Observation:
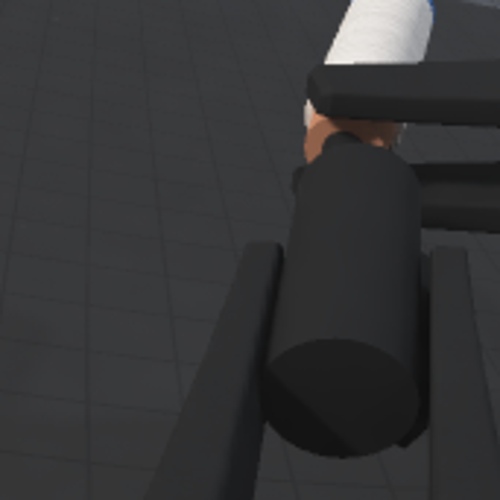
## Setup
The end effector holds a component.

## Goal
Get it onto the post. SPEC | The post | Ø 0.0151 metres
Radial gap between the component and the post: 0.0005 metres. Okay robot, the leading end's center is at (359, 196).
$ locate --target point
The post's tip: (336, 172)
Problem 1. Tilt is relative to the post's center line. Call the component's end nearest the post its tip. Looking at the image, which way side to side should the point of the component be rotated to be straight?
Right
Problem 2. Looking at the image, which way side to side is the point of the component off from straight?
Left
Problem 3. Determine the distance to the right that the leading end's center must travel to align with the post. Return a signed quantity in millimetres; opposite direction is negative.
-5
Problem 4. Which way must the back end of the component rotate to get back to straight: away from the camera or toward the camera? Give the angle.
Away from the camera, 2°
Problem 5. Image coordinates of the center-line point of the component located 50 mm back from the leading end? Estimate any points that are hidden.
(338, 399)
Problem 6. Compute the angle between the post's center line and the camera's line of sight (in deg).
31°
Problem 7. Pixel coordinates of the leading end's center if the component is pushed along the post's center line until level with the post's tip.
(363, 184)
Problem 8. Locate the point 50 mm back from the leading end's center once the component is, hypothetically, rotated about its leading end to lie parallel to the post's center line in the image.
(299, 397)
